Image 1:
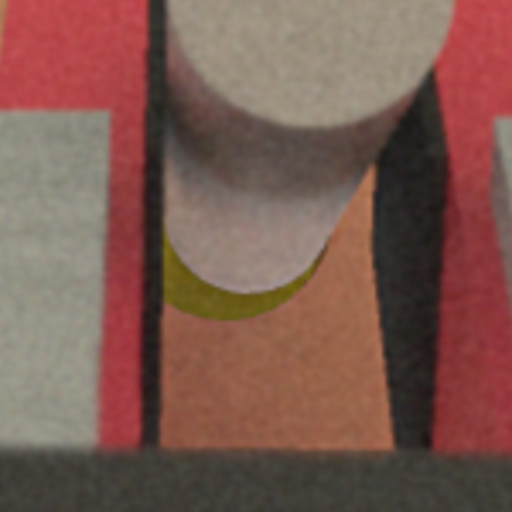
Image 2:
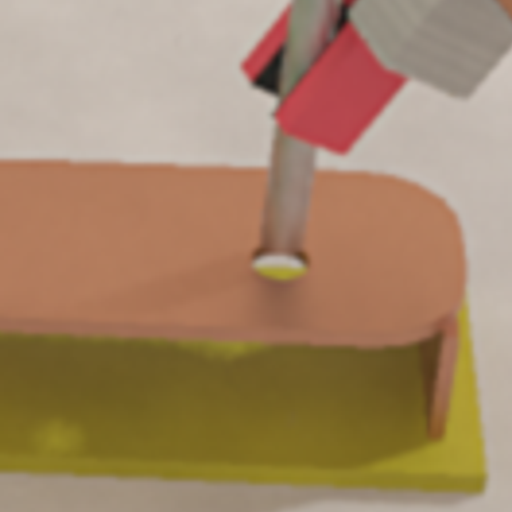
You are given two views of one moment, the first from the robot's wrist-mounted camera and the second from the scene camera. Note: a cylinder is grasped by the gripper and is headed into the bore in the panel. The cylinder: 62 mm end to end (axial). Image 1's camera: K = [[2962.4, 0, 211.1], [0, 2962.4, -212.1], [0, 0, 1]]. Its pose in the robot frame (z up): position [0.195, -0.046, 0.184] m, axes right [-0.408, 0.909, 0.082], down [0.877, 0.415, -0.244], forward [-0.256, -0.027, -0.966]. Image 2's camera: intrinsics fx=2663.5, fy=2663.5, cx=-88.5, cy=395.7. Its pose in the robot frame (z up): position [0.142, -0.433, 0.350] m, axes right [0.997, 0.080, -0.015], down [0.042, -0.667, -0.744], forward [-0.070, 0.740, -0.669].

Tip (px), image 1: (247, 207)
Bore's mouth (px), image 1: (224, 209)
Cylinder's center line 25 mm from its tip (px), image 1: (266, 143)
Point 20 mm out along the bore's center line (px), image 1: (263, 161)
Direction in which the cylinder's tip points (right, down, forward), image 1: [-0.02, 0.24, 0.97]
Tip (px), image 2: (281, 241)
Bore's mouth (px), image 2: (280, 259)
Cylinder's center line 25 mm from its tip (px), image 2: (296, 138)
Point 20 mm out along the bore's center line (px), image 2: (288, 174)
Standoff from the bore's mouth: 3.7 mm
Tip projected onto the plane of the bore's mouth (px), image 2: (279, 256)
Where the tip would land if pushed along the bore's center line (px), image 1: (241, 215)
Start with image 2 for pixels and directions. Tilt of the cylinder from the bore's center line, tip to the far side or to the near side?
Far side
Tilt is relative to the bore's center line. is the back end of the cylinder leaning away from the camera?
no
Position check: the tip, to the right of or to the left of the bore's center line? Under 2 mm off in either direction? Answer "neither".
neither
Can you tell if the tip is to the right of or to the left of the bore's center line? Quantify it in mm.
0.2 mm left
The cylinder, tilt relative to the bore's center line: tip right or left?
Left
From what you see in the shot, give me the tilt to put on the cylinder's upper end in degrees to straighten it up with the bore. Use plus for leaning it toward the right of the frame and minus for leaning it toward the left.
-2°
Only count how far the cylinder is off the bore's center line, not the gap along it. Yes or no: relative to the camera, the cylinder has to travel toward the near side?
Yes
